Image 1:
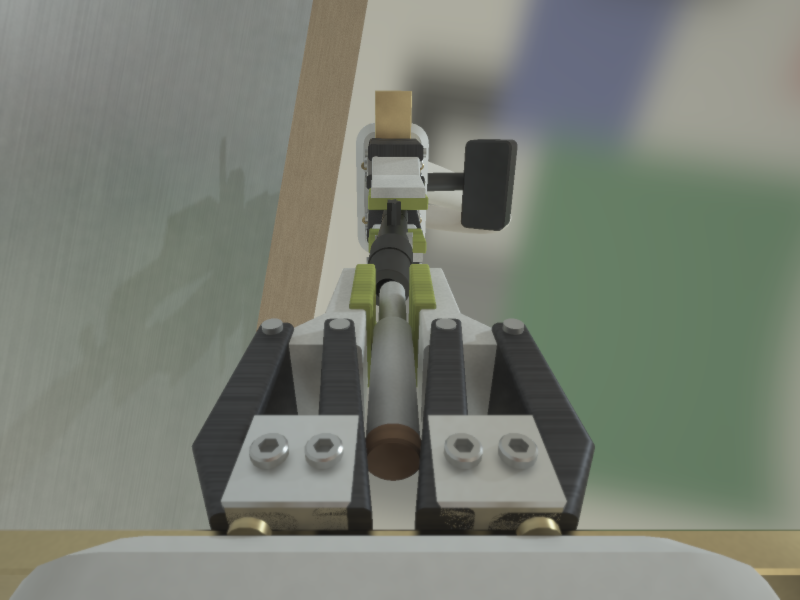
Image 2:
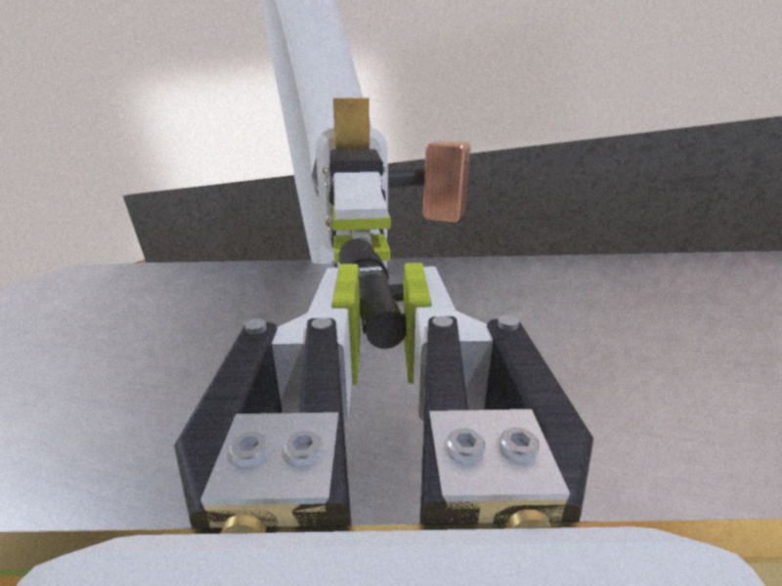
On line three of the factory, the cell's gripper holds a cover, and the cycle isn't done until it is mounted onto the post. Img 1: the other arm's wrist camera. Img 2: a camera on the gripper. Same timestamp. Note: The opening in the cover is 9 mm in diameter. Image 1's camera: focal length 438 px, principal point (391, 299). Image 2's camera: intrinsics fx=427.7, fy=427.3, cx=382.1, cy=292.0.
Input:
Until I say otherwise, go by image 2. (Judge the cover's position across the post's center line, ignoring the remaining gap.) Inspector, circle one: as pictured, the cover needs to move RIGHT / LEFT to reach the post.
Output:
Right
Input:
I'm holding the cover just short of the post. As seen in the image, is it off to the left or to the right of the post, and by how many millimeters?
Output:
To the left, 3 mm
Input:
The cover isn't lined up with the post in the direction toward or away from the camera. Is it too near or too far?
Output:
Too far
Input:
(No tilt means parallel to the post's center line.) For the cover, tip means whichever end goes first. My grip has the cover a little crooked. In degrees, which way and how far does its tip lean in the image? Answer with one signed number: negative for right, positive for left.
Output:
5°
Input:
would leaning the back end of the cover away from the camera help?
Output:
yes
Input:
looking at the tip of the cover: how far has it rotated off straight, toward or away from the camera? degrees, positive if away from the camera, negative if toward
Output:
+2°
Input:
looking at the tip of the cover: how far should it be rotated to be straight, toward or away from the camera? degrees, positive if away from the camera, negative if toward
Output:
-2°
